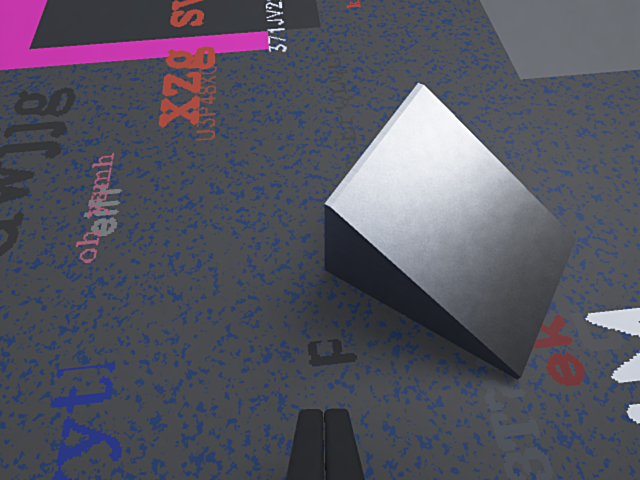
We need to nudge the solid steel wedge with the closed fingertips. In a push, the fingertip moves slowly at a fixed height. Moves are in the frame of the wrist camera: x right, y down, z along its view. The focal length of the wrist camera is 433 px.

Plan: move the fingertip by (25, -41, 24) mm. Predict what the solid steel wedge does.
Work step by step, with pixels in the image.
The push goes from (324, 447) to (410, 267).
In the image, it goes mostly up.
The center of mass is at (432, 222). Projected to the push's height, it's at (438, 208).
The push's line passes through the center of mass.
Pushing up, through the center of mass, slides it with almost no turn.
Answer: It slides along with almost no turn.
